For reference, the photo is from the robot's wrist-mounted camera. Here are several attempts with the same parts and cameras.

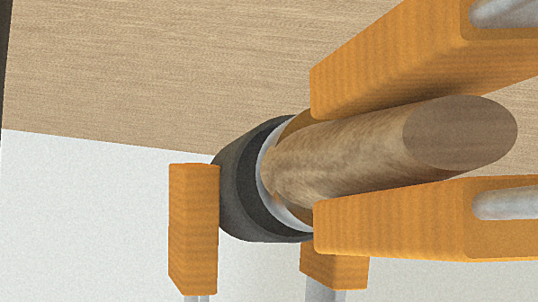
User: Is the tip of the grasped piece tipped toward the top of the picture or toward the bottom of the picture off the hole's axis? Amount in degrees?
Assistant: 0 deg

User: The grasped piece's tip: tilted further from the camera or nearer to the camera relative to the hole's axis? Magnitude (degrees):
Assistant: 0 deg

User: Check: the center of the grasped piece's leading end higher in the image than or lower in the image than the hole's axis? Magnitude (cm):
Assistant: 0.00 cm

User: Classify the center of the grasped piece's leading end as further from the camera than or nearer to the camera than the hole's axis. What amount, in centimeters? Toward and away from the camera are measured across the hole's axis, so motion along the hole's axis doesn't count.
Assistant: 0.00 cm
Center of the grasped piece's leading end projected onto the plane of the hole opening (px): (294, 178)
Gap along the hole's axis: 1.00 cm

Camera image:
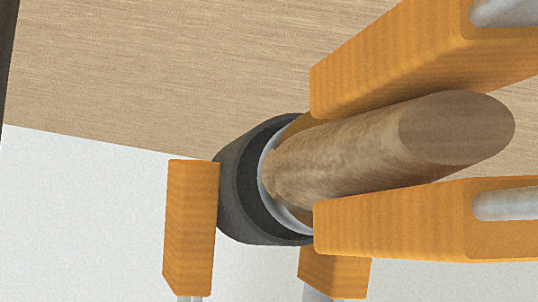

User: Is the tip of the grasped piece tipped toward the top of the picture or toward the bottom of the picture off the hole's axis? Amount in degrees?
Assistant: Down, 2 deg

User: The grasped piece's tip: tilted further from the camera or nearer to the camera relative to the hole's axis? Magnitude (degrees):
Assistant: Further, 1 deg

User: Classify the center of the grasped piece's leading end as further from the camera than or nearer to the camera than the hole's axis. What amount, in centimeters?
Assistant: Further, 0.20 cm
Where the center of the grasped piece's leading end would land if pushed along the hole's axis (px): (305, 179)
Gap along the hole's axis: 0.49 cm

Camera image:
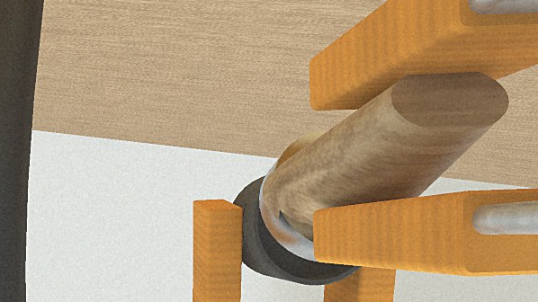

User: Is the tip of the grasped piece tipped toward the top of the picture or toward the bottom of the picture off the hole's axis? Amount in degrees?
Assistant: Down, 17 deg

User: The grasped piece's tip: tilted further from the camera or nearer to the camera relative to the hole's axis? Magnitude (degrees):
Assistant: Nearer, 3 deg

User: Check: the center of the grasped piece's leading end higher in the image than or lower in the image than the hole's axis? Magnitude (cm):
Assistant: Higher, 0.41 cm

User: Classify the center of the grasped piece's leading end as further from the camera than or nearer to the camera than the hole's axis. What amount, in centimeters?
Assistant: Nearer, 0.51 cm
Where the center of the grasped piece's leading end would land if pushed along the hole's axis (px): (295, 209)
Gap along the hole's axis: 1.42 cm

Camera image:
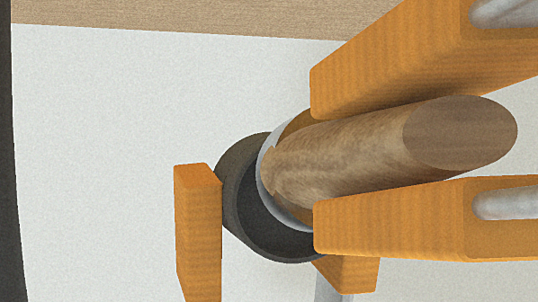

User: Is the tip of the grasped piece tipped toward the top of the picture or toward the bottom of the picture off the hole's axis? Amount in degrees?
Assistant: Down, 12 deg

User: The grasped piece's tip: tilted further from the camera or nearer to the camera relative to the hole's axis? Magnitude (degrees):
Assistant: 0 deg

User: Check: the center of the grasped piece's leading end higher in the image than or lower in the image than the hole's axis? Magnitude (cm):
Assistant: Higher, 0.69 cm
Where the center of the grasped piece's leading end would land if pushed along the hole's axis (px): (306, 172)
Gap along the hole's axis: 0.37 cm

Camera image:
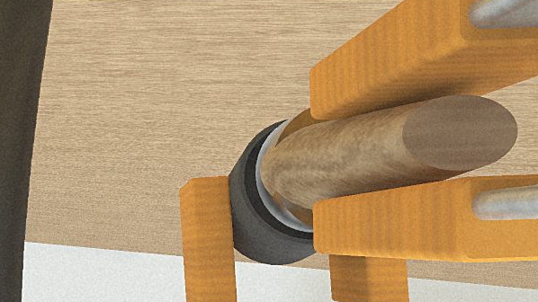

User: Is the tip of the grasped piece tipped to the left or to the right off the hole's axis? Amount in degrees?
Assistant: Left, 4 deg

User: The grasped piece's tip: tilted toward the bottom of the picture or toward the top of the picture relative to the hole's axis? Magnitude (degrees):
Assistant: Up, 13 deg

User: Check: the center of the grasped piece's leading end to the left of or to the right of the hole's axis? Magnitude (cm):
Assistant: 0.00 cm

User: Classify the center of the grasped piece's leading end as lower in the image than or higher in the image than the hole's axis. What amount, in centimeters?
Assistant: Higher, 0.02 cm
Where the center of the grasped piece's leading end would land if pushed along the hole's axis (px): (307, 178)
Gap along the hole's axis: 0.34 cm

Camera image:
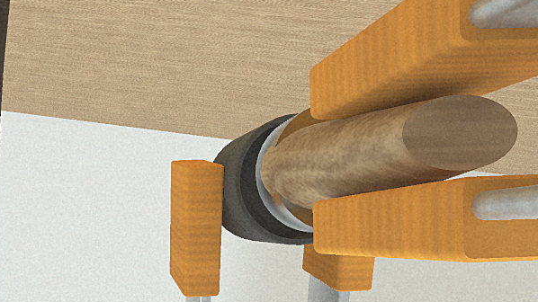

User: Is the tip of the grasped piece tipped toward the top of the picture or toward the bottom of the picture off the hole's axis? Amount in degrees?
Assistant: Down, 2 deg

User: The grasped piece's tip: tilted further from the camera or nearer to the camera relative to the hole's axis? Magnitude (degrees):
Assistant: 0 deg

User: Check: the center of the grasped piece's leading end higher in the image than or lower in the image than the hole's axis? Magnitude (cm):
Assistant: Higher, 0.09 cm
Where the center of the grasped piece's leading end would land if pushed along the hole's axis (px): (299, 176)
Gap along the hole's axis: 0.70 cm
